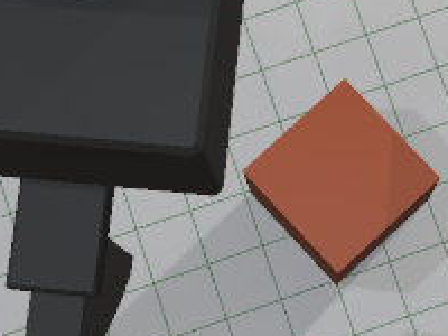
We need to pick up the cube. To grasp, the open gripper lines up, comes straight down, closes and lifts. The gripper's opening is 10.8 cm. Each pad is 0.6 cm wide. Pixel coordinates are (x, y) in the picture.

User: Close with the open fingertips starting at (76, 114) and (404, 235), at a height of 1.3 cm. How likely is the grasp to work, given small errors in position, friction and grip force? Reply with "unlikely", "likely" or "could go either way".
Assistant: could go either way
